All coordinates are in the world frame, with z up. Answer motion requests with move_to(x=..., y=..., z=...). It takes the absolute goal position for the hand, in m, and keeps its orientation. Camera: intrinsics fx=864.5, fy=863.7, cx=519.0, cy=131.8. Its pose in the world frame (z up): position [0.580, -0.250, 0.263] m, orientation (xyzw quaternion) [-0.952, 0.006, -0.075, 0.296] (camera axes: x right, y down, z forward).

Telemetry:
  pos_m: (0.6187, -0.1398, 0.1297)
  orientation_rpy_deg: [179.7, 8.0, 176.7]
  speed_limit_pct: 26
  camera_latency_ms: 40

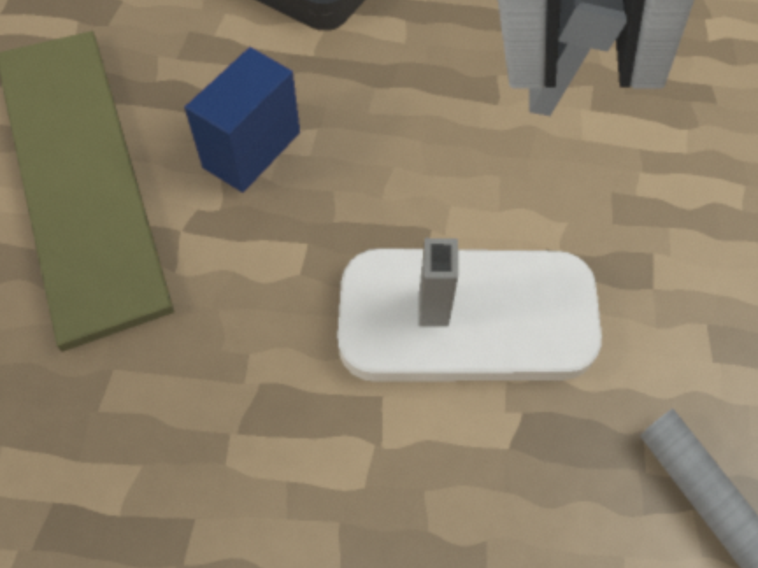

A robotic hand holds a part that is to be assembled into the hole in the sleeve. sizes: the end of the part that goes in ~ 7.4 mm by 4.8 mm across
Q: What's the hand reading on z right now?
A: 0.1297
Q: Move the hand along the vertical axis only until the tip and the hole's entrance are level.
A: move_to(x=0.6187, y=-0.1398, z=0.0612)
